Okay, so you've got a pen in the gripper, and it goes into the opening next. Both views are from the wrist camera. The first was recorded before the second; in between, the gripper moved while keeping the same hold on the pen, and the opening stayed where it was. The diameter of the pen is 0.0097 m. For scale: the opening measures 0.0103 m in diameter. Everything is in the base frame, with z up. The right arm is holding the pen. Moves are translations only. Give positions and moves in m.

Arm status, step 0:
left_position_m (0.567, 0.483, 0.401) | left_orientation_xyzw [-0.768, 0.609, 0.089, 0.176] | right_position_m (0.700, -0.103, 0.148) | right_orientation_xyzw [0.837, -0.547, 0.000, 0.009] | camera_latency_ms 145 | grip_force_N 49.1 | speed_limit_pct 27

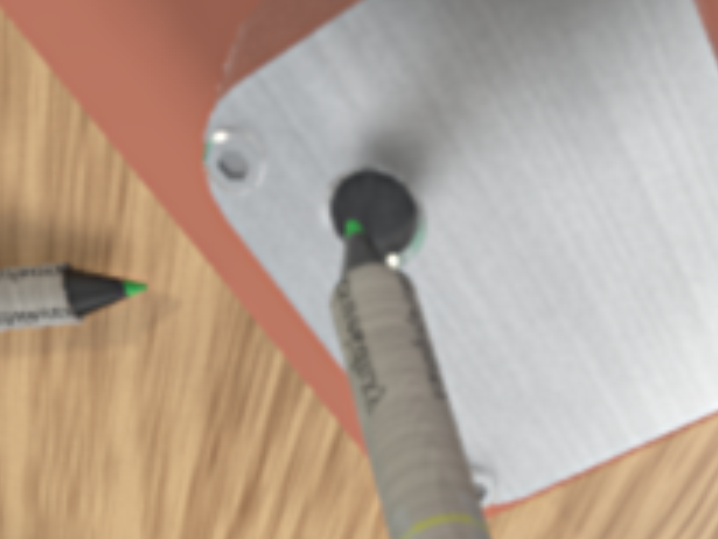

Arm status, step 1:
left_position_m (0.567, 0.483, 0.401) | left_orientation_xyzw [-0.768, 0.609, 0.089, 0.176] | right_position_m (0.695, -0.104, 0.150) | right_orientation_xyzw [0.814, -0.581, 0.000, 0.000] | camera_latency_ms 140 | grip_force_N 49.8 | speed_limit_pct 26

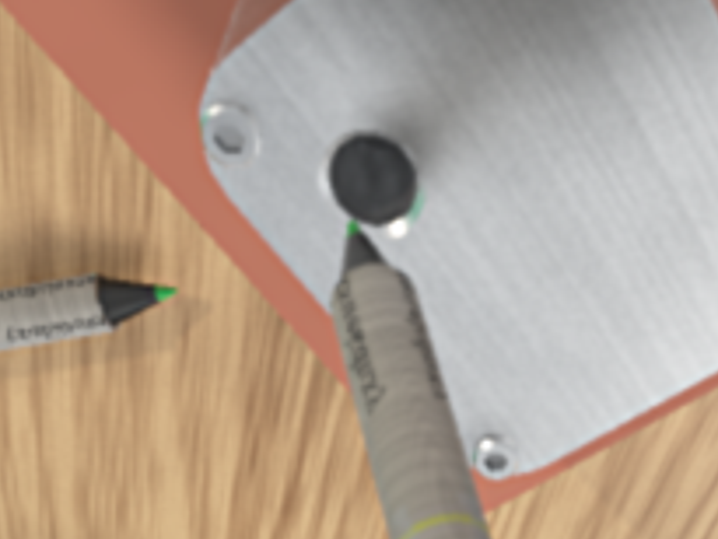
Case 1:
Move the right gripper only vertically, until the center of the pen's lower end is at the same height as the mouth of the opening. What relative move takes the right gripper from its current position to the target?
(0.000, 0.000, -0.005)
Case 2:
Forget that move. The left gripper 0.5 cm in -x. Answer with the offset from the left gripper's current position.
(-0.005, 0.000, 0.000)
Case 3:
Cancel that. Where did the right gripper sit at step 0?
(0.700, -0.103, 0.148)
